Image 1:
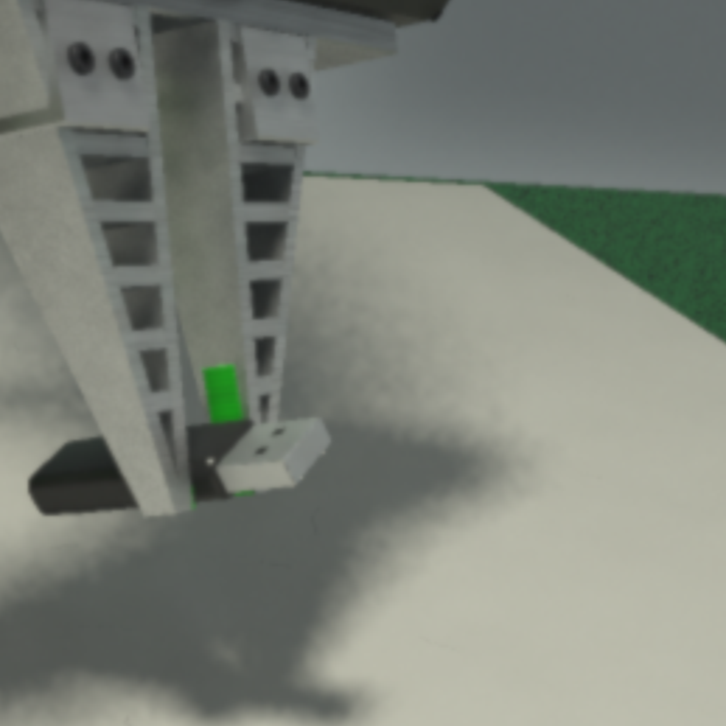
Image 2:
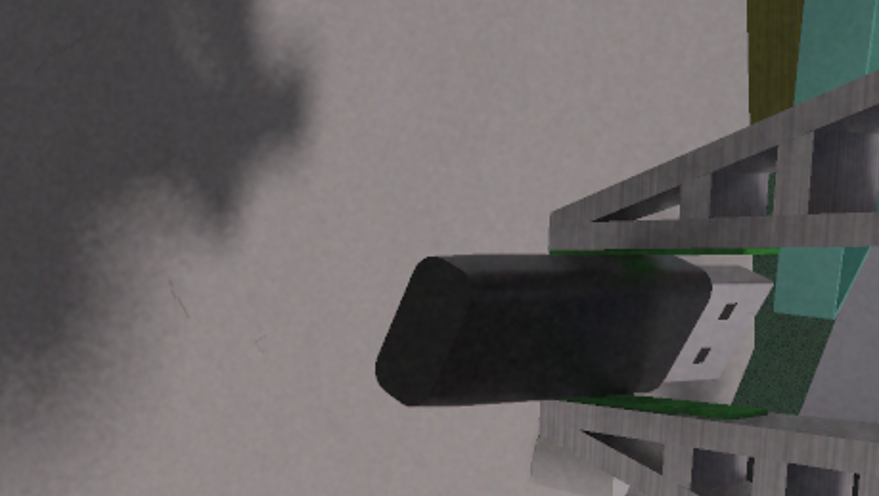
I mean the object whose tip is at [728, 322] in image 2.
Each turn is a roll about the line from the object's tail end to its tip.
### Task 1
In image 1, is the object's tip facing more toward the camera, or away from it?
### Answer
toward
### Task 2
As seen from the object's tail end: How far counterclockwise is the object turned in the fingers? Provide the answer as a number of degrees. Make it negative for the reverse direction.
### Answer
-24.9
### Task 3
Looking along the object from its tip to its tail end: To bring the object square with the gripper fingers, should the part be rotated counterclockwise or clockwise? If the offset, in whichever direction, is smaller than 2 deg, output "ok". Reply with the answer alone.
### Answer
clockwise
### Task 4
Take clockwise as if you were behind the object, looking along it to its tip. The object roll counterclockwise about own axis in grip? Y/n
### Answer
no
